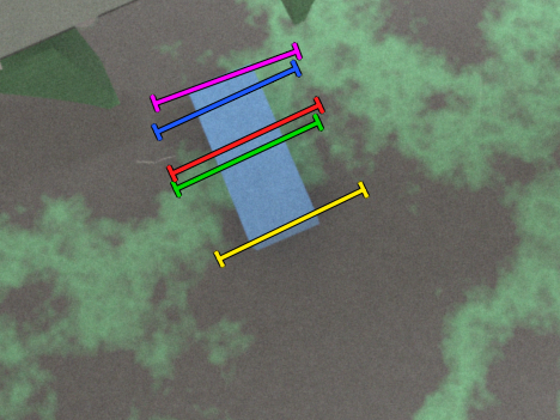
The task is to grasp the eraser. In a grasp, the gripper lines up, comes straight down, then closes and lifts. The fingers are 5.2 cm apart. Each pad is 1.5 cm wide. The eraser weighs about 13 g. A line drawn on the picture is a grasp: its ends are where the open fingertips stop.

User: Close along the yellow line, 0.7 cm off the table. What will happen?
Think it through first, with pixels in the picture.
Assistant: Open fingertips: (219, 259) and (363, 189)
Way in: clear.
The fingers overlap it by 0.6 cm from their tips.
Width at the pads: 2.2 cm
Once gripped, the pads press on it head-on.
Weight: about 13 g
Center of mass: (253, 157), 2.5 cm horizontally from the middle of where it's gripped
The pads can hold that.
Answer: It's held firmly, and lifts cleanly.
